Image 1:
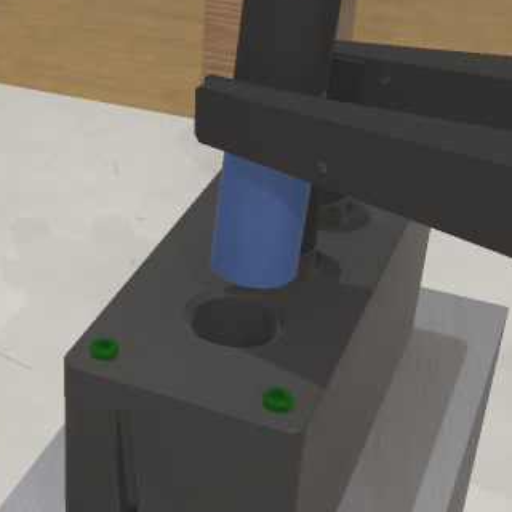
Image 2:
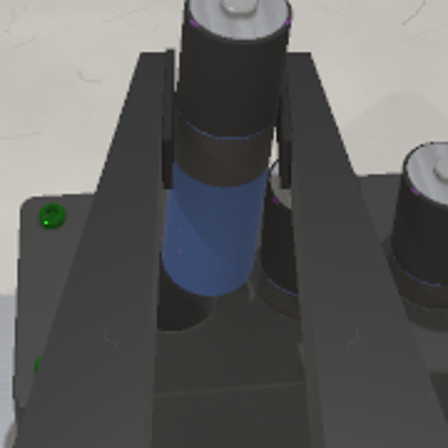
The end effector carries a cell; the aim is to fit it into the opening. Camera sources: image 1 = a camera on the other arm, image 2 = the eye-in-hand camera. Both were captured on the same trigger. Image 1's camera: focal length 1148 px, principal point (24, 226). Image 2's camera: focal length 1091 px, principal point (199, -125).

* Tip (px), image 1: (252, 268)
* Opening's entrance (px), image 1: (234, 316)
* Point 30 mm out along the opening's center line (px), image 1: (247, 156)
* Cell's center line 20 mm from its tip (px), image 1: (268, 160)
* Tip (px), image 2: (207, 257)
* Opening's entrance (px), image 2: (171, 285)
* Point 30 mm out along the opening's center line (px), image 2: (173, 145)
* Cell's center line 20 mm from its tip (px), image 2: (219, 167)
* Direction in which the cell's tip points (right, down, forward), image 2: [-0.08, 0.84, 0.53]
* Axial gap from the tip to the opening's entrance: 6.7 mm
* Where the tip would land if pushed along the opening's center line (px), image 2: (206, 286)
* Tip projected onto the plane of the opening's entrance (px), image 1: (249, 301)

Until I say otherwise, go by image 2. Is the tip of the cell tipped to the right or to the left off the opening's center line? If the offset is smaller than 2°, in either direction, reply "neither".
Left

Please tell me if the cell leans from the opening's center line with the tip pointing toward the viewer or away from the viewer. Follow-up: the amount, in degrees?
Away, 1.6°

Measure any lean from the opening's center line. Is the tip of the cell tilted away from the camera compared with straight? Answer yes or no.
yes

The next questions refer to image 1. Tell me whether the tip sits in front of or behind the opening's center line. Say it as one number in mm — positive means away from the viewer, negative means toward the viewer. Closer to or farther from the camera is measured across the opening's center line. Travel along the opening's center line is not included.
5.1

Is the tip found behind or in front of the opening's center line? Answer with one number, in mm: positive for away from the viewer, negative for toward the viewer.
5.1
